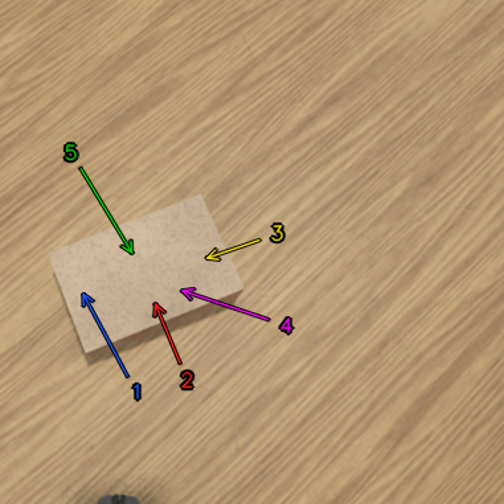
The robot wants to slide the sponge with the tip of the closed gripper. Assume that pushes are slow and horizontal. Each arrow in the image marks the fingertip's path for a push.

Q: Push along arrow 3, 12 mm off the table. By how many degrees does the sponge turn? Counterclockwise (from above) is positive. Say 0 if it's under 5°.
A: 0
